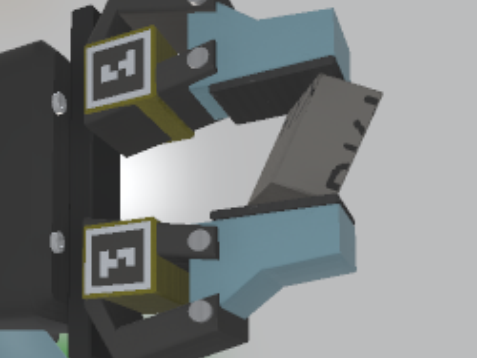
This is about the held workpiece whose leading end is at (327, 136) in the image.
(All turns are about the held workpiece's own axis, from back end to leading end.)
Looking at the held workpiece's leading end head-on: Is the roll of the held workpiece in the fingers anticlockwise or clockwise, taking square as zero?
Clockwise
